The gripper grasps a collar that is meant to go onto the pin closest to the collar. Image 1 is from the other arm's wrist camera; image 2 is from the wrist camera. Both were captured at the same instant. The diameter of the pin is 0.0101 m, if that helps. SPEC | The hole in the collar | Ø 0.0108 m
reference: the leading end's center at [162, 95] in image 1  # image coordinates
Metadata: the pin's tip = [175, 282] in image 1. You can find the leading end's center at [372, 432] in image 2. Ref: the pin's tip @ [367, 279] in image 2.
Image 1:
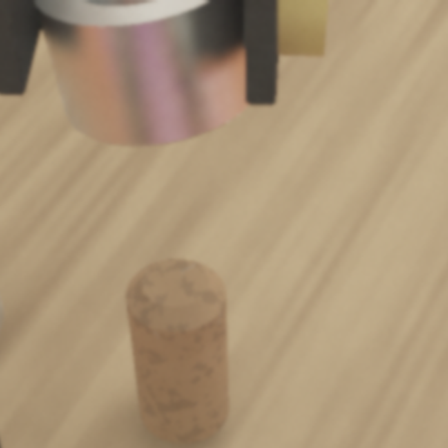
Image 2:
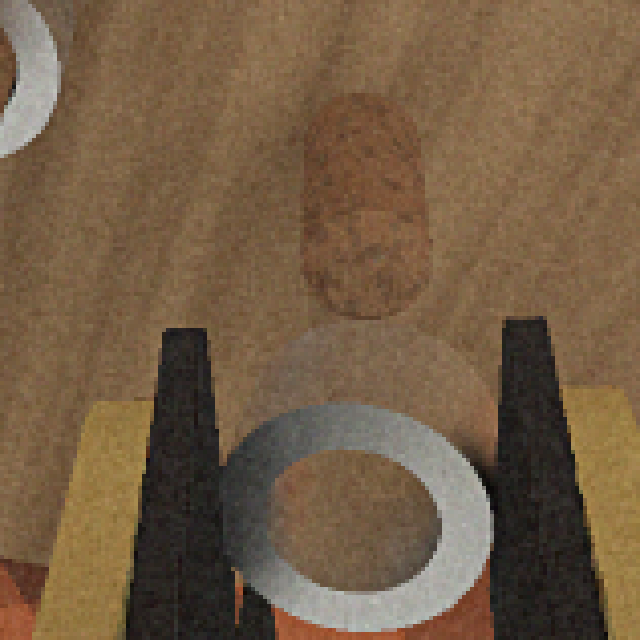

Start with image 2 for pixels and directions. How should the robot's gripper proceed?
Tilt the collar's back end 8° to the right and 8° away from the viewer, pivoting on its leading end. Shift the collar 0.0019 m away from the viewer. Then push it straight on.
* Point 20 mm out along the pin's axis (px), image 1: [162, 112]
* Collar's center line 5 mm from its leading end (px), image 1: [151, 39]
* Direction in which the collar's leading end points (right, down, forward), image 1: [0.12, 0.66, 0.74]
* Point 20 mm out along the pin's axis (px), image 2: [374, 450]
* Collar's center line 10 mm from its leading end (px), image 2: [352, 520]
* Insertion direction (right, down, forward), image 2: [-0.02, -0.71, 0.71]
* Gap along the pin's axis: 0.0204 m
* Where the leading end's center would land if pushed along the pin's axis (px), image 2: [365, 258]
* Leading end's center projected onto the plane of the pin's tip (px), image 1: [175, 268]
